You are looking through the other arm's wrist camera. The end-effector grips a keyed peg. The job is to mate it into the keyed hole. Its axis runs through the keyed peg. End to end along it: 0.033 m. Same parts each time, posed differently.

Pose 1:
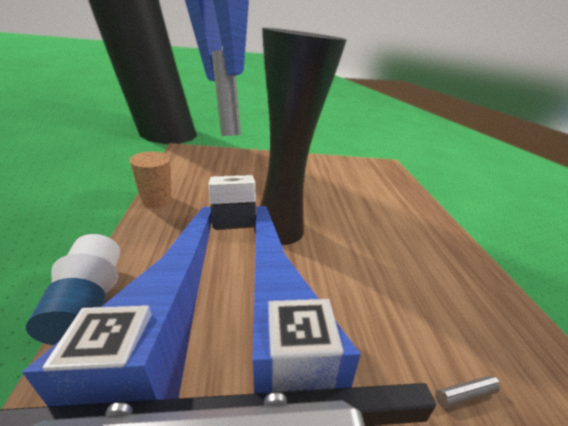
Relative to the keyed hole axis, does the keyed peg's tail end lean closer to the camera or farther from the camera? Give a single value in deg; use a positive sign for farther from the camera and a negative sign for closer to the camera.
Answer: 4

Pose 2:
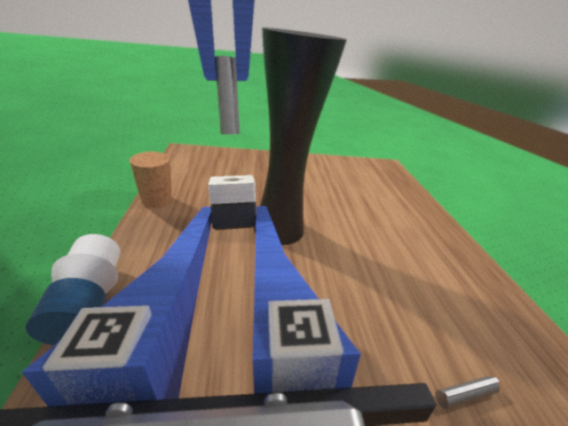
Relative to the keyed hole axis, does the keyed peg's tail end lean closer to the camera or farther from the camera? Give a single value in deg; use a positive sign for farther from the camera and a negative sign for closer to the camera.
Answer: 0
